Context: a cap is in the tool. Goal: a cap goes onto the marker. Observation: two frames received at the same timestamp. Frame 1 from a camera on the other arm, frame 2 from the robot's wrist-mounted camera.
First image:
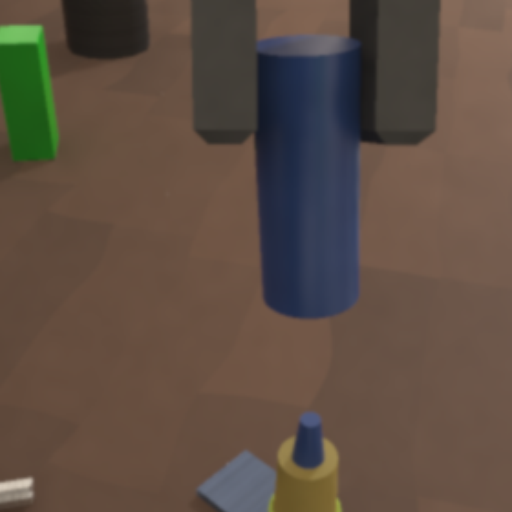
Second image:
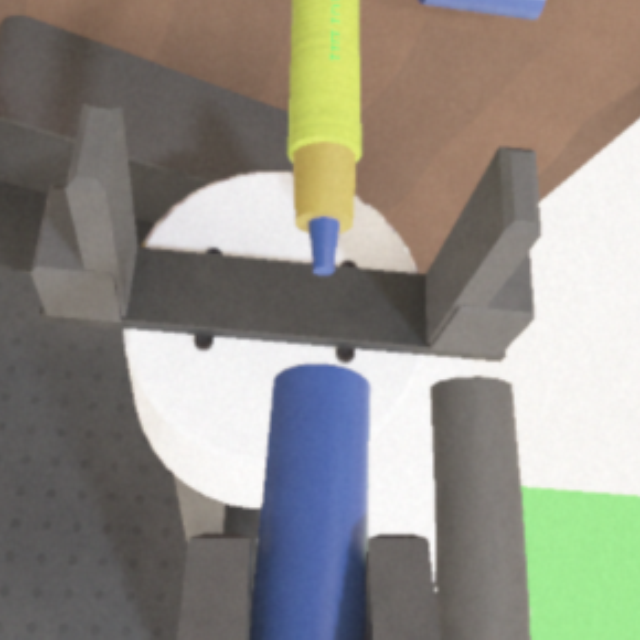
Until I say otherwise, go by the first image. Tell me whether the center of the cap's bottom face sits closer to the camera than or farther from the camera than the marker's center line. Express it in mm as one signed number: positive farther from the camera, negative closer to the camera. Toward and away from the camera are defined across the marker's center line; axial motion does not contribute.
5.3
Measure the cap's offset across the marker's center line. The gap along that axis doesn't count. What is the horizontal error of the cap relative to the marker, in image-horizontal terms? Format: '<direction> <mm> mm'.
left 1.0 mm
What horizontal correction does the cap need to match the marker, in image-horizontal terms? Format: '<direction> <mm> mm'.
right 1.0 mm
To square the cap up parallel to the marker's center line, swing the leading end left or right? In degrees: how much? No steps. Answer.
4 degrees left
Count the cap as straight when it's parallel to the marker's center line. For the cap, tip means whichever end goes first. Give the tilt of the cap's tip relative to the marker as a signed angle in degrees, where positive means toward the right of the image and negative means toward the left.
+4°
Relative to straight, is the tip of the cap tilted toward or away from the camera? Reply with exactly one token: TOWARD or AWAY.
TOWARD
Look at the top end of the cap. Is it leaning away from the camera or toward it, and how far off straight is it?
Away from the camera, 8 degrees
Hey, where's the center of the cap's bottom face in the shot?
(310, 296)
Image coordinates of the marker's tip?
(310, 419)
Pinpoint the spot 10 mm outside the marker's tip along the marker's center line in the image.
(313, 367)
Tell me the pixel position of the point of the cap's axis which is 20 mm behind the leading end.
(307, 156)
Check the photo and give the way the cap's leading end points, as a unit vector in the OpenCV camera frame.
[0.03, 0.90, 0.44]
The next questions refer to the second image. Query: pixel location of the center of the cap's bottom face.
(321, 383)
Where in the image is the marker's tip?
(323, 271)
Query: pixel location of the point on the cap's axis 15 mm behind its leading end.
(315, 498)
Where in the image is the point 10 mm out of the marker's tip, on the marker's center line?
(323, 336)
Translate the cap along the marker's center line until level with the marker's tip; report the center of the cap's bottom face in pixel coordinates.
(322, 256)
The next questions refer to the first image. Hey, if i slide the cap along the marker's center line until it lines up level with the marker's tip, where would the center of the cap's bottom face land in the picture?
(305, 393)
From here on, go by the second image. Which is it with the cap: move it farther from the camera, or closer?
Move it farther from the camera, 5.4 mm.
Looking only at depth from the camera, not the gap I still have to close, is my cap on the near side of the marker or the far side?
It's on the near side.
